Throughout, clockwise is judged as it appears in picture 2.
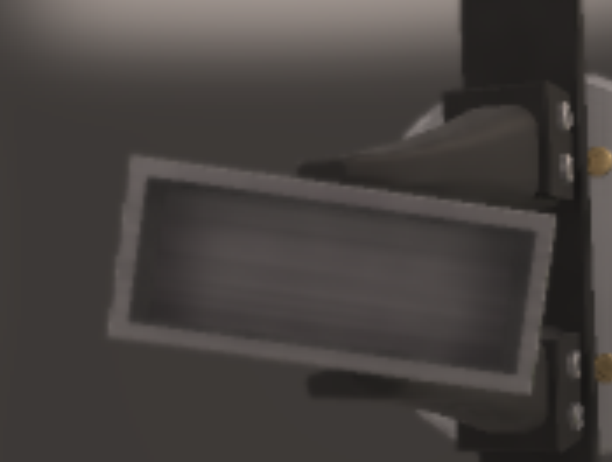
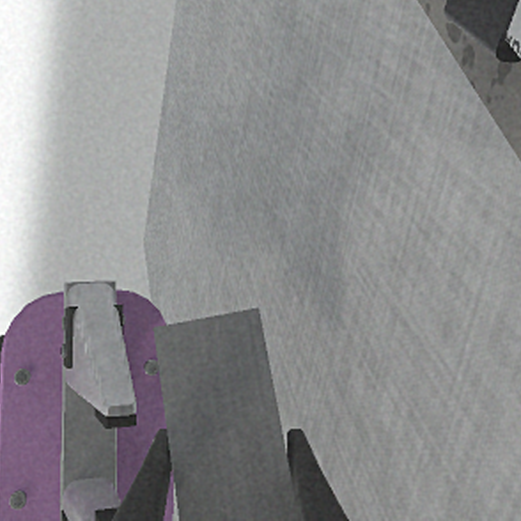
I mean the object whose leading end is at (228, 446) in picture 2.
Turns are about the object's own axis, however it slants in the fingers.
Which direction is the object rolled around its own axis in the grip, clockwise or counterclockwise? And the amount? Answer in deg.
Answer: Counterclockwise, 10°
